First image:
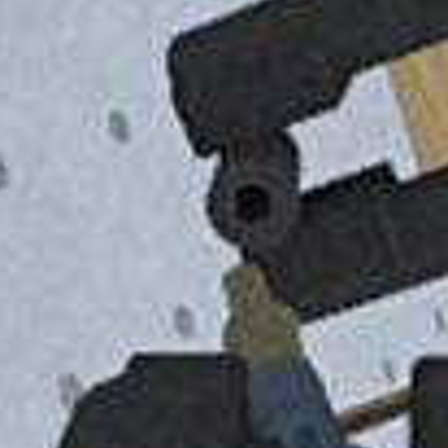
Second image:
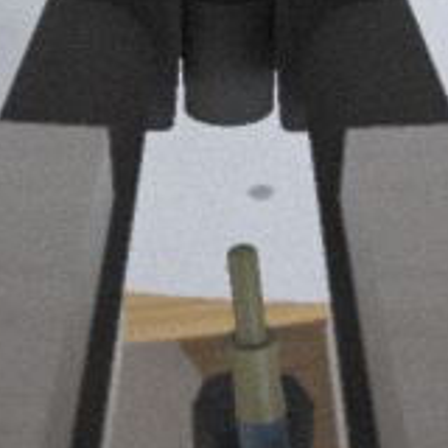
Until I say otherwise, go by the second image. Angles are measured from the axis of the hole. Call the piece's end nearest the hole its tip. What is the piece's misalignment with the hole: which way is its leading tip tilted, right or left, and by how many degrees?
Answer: Left, 5 degrees
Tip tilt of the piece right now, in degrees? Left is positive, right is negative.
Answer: +5°
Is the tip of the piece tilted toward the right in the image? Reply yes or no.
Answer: no
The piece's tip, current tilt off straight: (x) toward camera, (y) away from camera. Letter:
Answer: y
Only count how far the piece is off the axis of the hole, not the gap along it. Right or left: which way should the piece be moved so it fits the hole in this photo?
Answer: left
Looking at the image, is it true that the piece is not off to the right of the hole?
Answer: No
